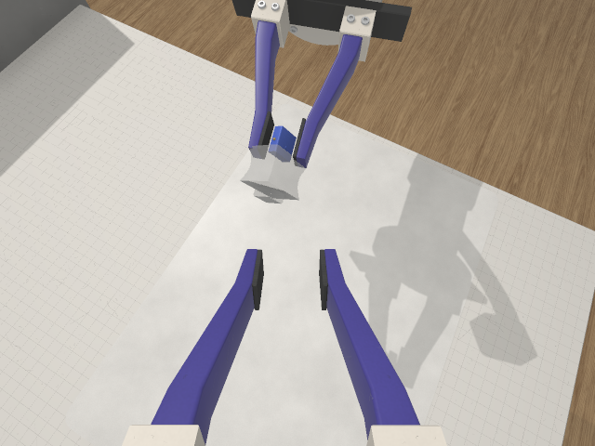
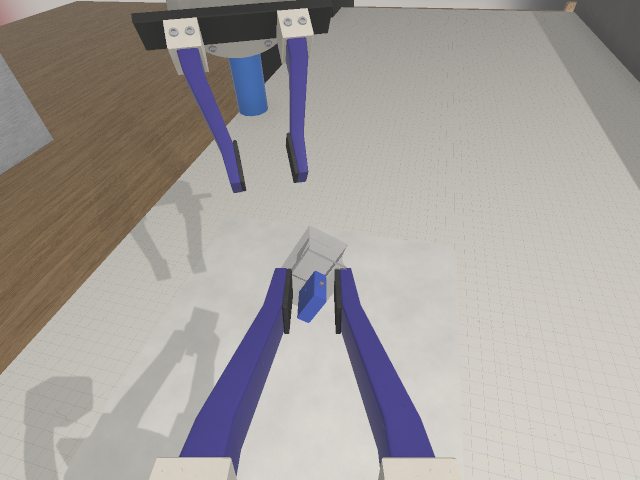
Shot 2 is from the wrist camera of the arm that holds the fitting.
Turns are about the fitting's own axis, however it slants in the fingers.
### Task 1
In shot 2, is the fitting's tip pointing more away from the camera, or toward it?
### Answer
away
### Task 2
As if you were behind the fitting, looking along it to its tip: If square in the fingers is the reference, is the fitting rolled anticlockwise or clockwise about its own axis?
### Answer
clockwise
